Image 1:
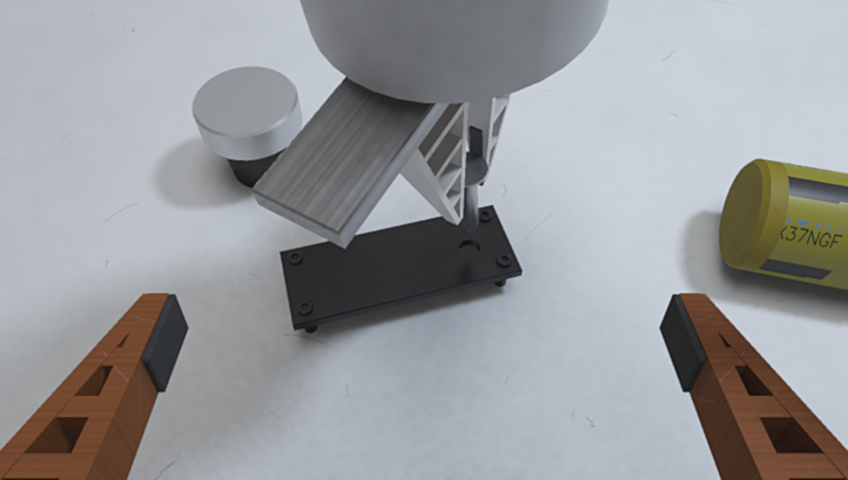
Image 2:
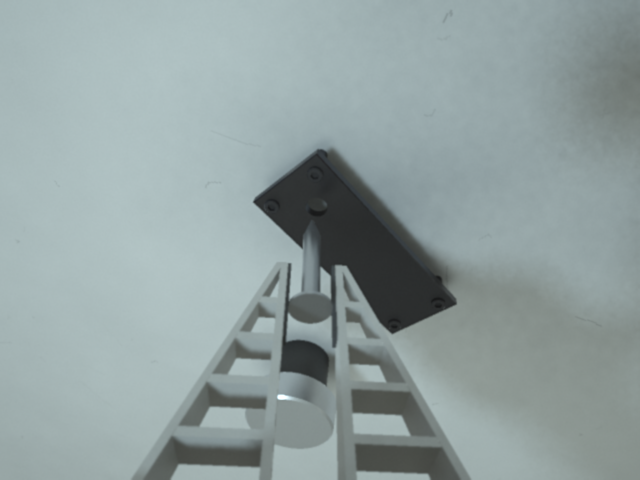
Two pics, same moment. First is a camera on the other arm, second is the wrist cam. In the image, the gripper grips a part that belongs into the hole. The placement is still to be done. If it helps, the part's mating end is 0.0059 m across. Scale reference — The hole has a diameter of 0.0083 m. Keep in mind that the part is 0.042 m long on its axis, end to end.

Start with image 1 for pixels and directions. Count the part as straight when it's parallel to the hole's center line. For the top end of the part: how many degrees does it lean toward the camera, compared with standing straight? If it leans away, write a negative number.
+7°
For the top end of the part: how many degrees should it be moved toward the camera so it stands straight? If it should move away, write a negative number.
-7°
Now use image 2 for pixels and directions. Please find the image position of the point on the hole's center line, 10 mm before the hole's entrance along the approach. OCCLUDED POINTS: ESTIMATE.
[312, 222]
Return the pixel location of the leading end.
[312, 221]
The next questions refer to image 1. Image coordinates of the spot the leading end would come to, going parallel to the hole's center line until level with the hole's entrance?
[469, 248]
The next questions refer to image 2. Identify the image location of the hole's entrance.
[316, 207]
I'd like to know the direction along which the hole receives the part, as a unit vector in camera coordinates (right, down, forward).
[0.15, -0.59, 0.79]
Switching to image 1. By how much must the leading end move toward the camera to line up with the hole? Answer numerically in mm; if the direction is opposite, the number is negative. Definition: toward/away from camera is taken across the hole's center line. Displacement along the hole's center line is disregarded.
0
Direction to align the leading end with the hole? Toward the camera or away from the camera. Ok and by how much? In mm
0 mm
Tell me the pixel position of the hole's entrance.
[469, 248]
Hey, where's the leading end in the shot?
[471, 234]
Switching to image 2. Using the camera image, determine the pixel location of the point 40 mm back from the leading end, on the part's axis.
[310, 304]
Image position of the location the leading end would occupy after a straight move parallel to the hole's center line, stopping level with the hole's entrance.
[316, 207]
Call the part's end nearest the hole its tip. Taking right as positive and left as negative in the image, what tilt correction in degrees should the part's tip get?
9°
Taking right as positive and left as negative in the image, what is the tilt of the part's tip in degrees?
-9°
